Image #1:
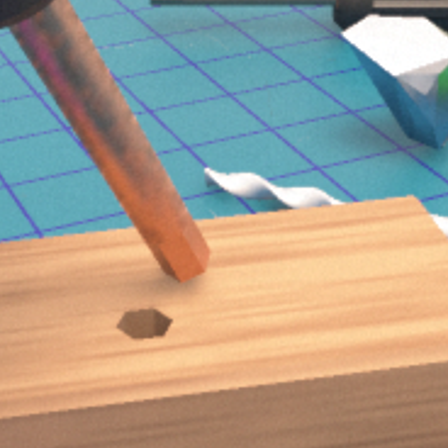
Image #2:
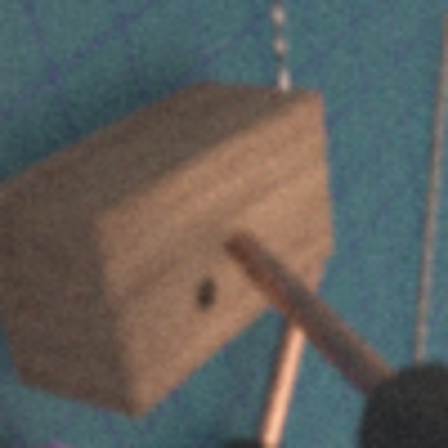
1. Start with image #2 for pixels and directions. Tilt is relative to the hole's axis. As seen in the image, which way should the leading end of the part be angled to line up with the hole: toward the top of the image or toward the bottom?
bottom
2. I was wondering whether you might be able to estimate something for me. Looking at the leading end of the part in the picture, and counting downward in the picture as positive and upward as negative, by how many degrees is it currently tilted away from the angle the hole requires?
-25°
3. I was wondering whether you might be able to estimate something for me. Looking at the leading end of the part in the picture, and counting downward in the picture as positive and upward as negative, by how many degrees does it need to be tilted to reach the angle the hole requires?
+25°
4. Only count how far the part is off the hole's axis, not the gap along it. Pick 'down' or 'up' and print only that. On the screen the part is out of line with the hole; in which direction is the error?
up
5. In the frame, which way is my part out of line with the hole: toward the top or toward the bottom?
top
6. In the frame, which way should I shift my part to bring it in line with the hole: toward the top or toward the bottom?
bottom
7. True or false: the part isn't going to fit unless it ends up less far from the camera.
True
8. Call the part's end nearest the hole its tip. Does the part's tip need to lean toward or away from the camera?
It needs to lean toward the camera.
